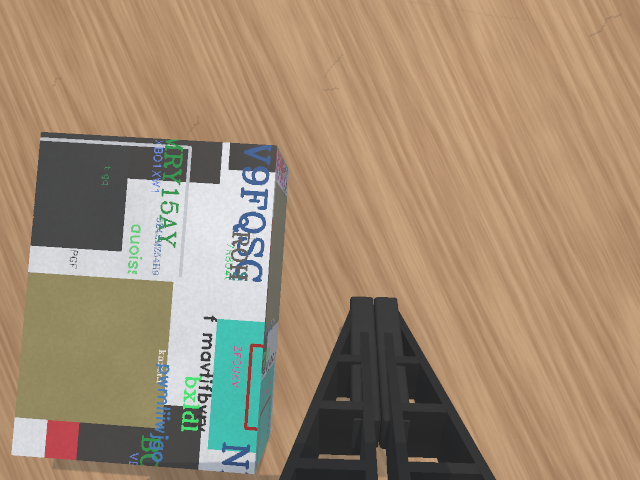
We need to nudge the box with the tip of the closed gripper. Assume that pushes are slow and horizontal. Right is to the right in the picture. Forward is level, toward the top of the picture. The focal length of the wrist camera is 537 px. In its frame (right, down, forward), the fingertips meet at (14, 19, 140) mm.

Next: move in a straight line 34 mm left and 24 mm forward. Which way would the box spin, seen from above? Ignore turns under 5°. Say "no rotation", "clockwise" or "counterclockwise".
counterclockwise

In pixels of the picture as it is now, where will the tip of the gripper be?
(243, 219)

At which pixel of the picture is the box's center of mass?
(166, 295)

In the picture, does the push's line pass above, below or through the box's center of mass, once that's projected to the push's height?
Above it
